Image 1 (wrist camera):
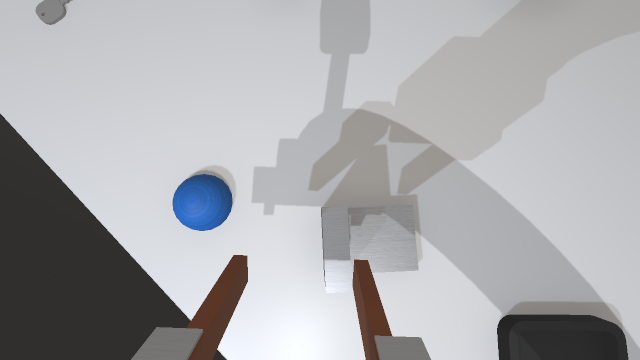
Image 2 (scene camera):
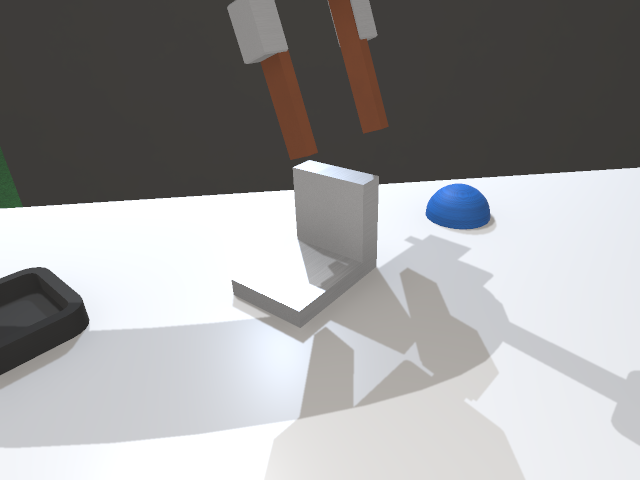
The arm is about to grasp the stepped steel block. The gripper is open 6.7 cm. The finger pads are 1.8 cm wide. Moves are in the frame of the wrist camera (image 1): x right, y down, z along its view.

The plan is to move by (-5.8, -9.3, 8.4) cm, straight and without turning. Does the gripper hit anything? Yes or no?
Yes

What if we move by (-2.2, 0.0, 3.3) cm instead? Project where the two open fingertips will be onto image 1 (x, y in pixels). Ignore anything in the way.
(229, 254) and (318, 257)

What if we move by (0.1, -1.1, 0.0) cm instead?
(248, 251) and (354, 255)

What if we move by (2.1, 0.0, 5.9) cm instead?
(290, 245) and (369, 248)

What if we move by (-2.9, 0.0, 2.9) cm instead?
(218, 255) and (309, 259)
